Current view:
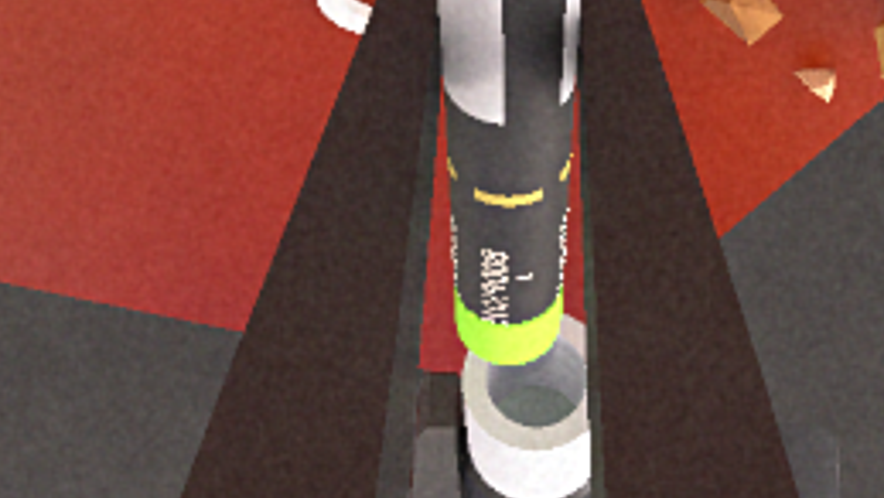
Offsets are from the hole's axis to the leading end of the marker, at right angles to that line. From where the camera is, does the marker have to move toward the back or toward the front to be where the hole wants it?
front
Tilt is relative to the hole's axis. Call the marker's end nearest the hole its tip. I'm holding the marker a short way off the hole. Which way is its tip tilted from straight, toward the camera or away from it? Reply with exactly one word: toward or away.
toward
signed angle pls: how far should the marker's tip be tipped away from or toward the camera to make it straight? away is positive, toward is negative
+4°
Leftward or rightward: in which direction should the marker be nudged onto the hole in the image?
Rightward
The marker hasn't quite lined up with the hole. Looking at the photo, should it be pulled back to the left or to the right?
It should be pulled back to the right.
